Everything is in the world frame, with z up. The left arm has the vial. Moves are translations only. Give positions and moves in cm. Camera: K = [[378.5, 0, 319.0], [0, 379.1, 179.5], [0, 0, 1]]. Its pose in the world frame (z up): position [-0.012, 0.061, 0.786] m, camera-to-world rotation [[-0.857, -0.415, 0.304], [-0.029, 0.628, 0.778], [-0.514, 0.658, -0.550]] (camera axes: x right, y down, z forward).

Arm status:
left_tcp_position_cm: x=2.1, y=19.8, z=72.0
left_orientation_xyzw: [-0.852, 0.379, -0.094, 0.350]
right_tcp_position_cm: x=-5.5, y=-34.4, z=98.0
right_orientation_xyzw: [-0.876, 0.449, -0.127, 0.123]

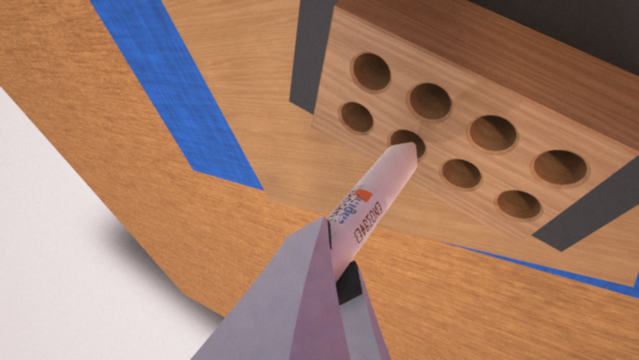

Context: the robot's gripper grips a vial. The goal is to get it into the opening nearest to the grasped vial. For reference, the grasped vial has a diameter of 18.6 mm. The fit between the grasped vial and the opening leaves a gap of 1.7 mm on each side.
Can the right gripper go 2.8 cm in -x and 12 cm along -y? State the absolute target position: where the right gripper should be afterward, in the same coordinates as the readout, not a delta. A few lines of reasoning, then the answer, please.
Now at x=-5.5, y=-34.4, z=98.0
Move by x=-2.8, y=-12.0, z=0.0
x: -5.5 - 2.8 = -8.3
y: -34.4 - 12.0 = -46.4
z: 98.0 + 0.0 = 98.0
=> x=-8.3, y=-46.4, z=98.0
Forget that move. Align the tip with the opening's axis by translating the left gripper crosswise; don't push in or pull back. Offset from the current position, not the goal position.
x=0.4, y=0.8, z=0.0
